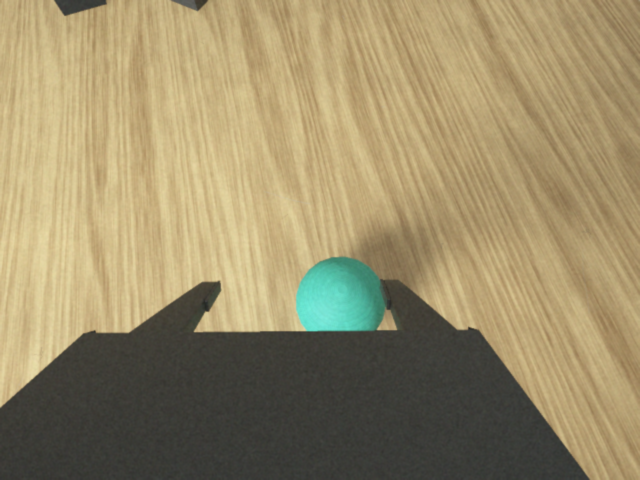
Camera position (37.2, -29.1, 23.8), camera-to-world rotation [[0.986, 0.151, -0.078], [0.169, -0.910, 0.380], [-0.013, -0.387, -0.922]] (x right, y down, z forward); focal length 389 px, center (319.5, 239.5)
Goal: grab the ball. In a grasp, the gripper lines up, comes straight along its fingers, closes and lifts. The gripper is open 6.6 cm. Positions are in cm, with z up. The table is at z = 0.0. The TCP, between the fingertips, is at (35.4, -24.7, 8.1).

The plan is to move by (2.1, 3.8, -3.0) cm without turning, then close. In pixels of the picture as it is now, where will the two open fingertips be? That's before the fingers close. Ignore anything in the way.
(294, 238) and (421, 236)

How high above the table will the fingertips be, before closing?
5.1 cm

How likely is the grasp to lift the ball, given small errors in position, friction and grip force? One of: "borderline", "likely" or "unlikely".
unlikely

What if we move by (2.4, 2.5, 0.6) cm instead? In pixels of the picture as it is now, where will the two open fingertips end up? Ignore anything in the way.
(288, 234) and (445, 232)

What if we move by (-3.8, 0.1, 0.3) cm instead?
(131, 265) and (289, 263)

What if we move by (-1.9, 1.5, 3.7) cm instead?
(154, 205) and (344, 202)

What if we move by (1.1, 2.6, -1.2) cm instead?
(265, 244) and (407, 242)

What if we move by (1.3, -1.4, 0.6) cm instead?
(239, 320) and (410, 319)

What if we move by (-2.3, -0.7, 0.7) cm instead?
(155, 288) and (321, 287)

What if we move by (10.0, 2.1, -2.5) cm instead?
(449, 291) and (588, 289)

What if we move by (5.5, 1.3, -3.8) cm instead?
(350, 299) and (480, 298)
